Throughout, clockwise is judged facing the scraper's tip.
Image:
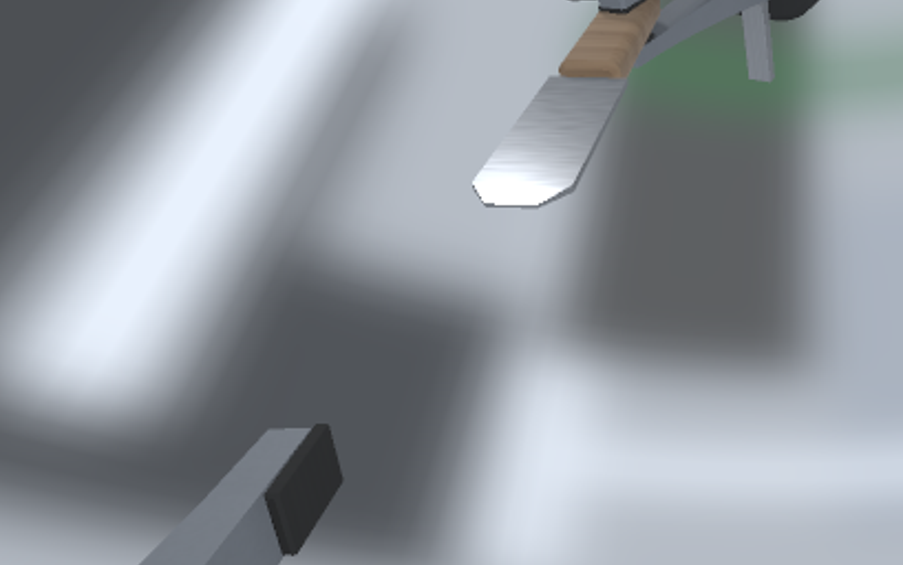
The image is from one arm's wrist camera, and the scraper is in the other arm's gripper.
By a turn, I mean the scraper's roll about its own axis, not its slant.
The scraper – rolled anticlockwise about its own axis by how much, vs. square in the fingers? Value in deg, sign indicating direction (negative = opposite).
-4
